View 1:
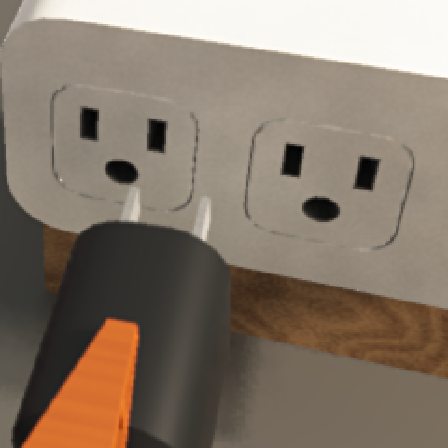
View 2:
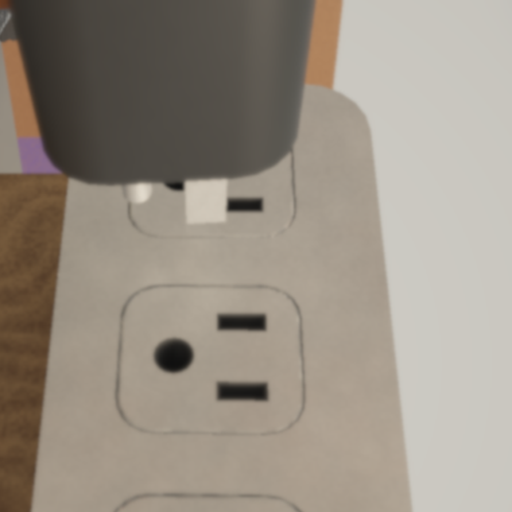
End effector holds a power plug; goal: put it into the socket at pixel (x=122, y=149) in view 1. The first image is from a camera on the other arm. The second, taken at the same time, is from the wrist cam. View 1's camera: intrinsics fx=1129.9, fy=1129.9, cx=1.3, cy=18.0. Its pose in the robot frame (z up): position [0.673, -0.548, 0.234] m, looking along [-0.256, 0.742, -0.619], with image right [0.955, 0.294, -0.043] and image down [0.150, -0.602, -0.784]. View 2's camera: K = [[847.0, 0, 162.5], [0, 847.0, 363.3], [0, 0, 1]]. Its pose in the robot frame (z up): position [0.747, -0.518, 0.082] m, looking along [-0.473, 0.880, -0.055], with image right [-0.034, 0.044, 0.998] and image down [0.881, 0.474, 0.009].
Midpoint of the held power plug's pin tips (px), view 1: (170, 222)
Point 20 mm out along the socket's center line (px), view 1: (97, 228)
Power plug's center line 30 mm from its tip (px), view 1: (137, 358)
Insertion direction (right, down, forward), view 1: [0.29, -0.60, 0.74]
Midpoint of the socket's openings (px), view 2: (211, 177)
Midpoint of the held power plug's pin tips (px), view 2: (172, 191)
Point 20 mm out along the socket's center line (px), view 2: (212, 94)
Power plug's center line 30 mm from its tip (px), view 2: (165, 46)
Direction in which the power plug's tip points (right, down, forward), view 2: [0.04, 0.47, 0.88]
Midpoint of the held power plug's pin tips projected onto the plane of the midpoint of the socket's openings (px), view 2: (174, 227)
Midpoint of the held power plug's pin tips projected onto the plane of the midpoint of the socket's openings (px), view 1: (180, 185)
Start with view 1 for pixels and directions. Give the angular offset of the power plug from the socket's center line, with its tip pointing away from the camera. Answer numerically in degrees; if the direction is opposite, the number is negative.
0
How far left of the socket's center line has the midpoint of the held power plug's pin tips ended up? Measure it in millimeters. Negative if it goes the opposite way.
-12.1
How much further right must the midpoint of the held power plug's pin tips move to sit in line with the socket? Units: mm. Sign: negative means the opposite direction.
-12.1
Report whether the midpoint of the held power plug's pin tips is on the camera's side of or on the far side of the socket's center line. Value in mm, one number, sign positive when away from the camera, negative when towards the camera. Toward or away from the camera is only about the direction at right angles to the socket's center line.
4.7
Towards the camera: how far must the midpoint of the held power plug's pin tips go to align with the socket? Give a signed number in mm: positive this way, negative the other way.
4.7
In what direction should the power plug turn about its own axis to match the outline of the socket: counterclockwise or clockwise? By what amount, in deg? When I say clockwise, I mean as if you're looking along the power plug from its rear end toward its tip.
Clockwise, 4°
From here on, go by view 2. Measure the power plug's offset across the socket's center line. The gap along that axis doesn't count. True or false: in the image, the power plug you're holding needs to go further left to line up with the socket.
False
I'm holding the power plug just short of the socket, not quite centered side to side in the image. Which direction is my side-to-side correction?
Rightward.
